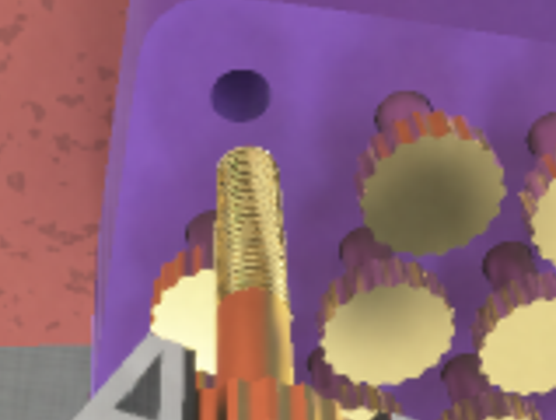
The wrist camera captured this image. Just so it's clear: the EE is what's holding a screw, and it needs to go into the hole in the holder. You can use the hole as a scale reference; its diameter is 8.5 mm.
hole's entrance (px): (240, 96)
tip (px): (247, 171)
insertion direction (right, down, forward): [-0.07, -0.57, 0.82]
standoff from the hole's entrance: 17.9 mm
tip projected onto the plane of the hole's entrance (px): (238, 101)
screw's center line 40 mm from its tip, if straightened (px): (278, 394)
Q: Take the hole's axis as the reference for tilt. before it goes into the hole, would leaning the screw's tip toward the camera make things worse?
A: no
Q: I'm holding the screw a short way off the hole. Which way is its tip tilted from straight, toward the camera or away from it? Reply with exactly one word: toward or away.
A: away
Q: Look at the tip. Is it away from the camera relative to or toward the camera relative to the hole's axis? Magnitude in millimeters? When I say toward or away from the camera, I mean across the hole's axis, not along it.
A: away, 0.7 mm
